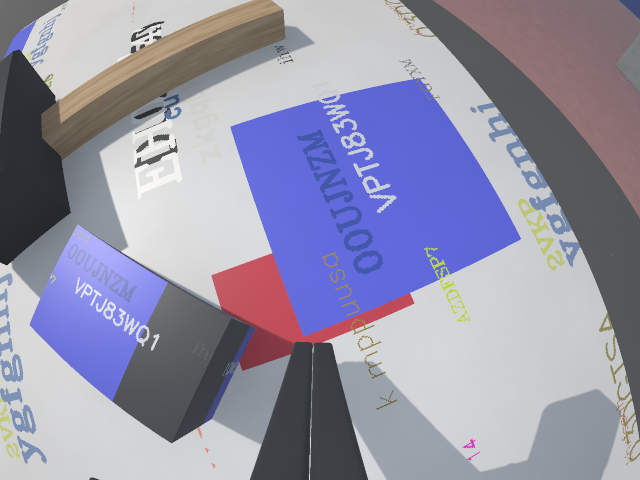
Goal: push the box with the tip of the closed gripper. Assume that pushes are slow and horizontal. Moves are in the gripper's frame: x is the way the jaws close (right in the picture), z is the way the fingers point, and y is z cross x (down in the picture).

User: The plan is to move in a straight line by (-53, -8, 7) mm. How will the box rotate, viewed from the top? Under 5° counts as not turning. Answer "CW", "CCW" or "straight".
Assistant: CCW

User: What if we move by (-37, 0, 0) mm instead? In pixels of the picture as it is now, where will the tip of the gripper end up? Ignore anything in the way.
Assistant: (200, 346)
